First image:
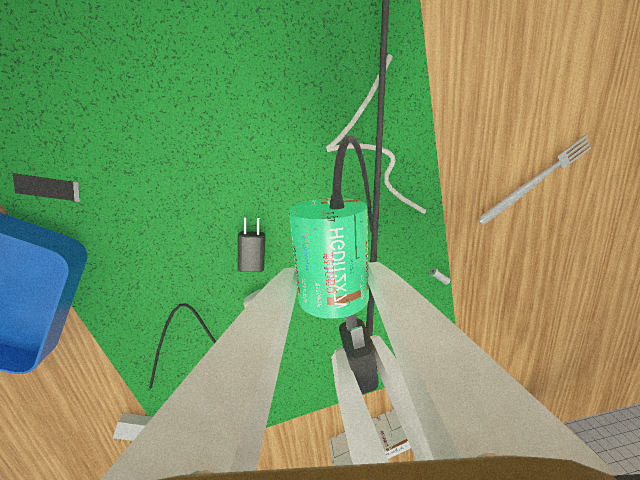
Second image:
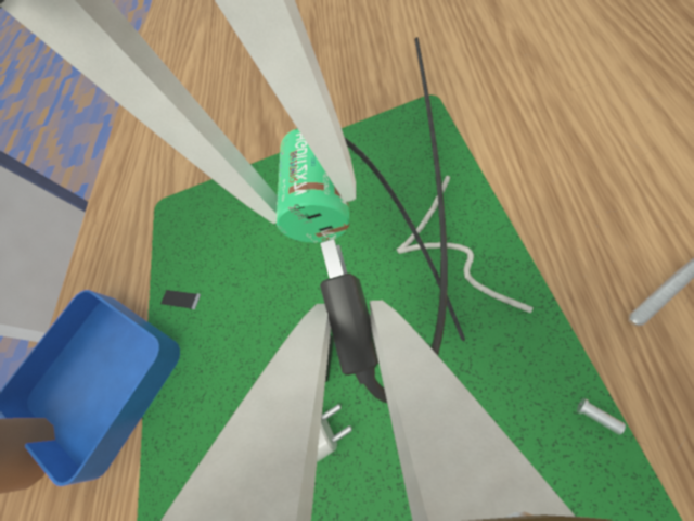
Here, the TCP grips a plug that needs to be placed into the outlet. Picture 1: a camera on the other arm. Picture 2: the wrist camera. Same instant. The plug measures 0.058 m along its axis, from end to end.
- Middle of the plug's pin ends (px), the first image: [352, 318]
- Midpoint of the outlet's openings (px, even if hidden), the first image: [342, 299]
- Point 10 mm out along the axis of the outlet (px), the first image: [342, 315]
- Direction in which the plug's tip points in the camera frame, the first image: [-0.16, -0.78, -0.61]
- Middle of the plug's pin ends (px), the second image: [330, 243]
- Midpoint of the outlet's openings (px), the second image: [320, 222]
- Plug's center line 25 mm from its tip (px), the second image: [344, 294]
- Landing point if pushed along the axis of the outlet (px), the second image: [329, 220]
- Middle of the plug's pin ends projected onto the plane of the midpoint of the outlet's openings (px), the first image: [351, 297]

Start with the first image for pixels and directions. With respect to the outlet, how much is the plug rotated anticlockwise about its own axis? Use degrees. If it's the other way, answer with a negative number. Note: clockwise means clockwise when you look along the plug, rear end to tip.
-11.0

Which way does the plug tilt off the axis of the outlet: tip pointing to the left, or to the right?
Left

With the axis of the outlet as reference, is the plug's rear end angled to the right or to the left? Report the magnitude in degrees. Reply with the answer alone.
Right, 5.1°

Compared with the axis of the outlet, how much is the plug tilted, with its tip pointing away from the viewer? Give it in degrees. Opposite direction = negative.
-17.8

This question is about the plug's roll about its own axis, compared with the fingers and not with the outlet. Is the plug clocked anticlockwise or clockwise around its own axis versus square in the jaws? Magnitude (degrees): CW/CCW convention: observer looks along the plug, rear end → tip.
Anticlockwise, 10.0°

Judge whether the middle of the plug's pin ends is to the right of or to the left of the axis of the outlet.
Right

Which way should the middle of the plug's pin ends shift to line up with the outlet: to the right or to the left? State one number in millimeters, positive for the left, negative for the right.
+5.0

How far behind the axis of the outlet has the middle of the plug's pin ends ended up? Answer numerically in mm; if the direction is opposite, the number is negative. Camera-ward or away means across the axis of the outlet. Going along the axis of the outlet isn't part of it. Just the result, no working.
+0.9

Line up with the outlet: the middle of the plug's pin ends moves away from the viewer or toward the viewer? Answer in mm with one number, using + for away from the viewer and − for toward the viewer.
-0.9

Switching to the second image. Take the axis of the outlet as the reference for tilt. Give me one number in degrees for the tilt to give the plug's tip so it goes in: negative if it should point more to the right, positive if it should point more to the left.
-13.1°
